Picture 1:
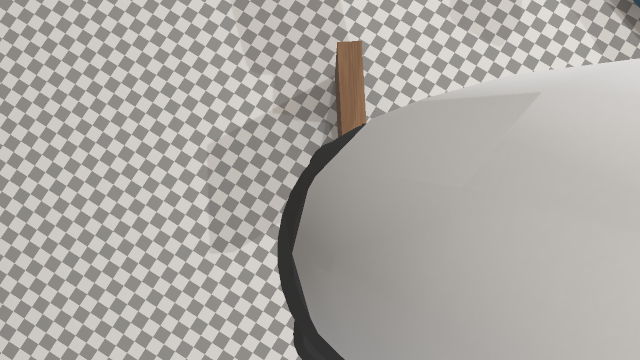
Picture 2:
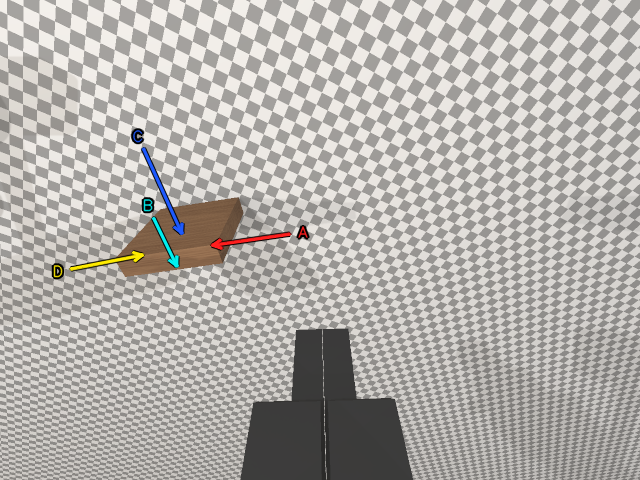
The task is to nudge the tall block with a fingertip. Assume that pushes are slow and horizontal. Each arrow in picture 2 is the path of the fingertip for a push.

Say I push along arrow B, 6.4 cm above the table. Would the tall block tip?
Yes
